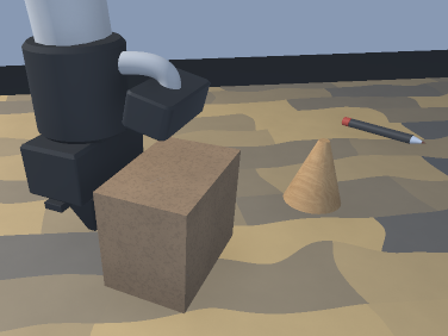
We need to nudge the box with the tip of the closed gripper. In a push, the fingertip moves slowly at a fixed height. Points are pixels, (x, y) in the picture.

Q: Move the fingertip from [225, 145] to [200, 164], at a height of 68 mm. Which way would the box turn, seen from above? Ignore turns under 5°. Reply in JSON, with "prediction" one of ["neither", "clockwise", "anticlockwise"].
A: {"prediction": "neither"}
